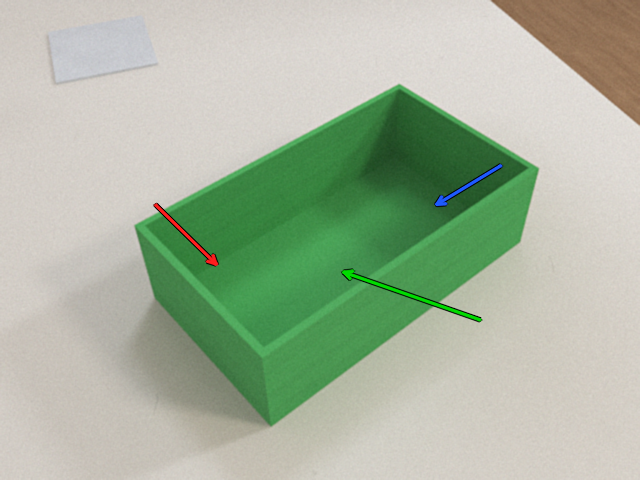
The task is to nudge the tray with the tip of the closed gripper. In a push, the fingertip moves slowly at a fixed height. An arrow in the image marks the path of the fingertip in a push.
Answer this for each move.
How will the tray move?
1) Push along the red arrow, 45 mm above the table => It slides, and turns counterclockwise by about 20° (seen from above).
